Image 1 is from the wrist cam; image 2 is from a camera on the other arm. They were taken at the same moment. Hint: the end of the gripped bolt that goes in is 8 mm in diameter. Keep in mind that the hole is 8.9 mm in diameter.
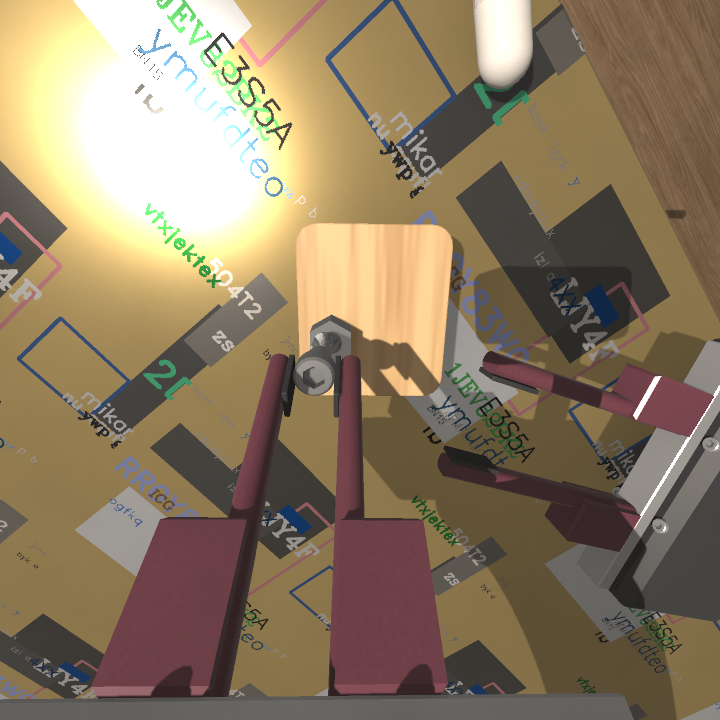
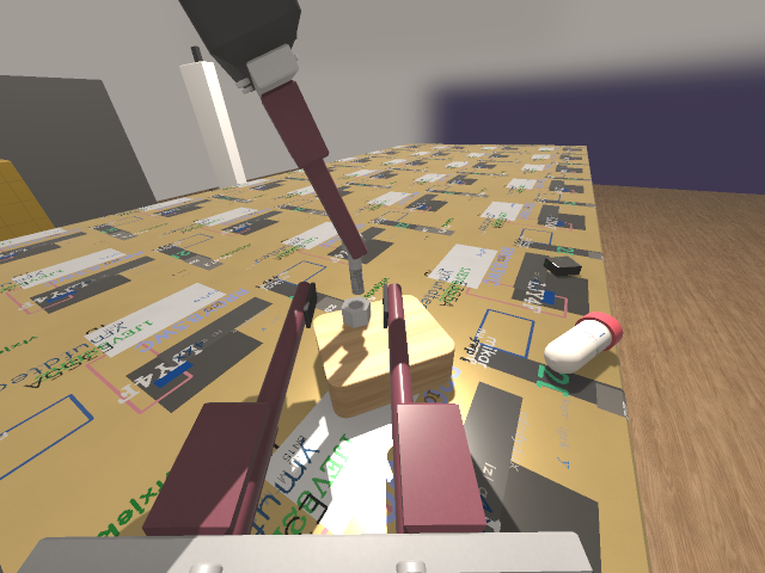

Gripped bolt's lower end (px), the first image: [323, 341]
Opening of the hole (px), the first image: [330, 343]
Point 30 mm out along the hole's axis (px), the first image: [325, 369]
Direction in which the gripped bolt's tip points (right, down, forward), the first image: [-0.01, -0.33, 0.94]
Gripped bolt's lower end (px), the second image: [358, 291]
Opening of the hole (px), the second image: [355, 304]
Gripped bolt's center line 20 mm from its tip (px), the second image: [355, 263]
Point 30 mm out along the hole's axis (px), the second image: [351, 261]
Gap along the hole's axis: 7.3 mm
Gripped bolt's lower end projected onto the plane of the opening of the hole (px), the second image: [359, 301]
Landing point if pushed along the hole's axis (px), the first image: [324, 336]

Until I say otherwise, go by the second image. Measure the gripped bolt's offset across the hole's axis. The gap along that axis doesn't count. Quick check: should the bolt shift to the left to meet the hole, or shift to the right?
It should shift to the left.
